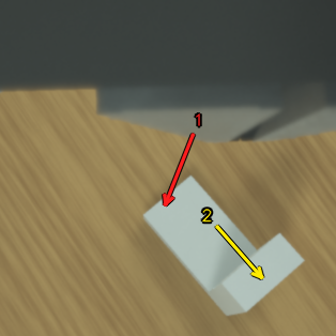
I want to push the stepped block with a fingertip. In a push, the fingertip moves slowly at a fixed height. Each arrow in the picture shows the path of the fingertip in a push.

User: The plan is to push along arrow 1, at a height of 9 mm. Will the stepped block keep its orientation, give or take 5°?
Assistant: No.
